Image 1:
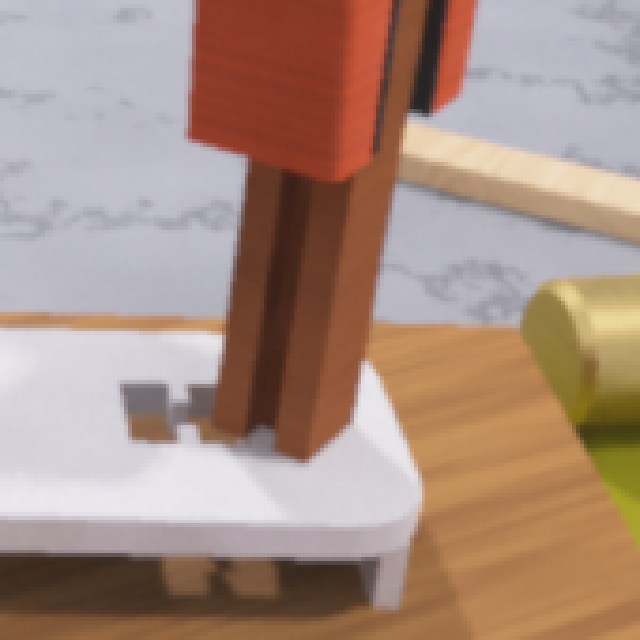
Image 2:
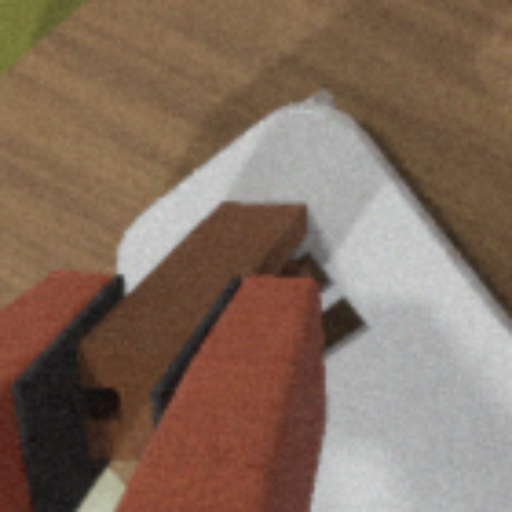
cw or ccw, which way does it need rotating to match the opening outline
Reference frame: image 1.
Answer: ccw
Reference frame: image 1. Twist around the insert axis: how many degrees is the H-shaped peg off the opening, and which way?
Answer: 36°, clockwise
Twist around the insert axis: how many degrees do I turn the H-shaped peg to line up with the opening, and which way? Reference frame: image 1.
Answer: 36°, counterclockwise
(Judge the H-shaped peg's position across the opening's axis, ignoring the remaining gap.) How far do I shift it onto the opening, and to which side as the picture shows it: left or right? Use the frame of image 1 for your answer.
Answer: 11.9 mm to the left
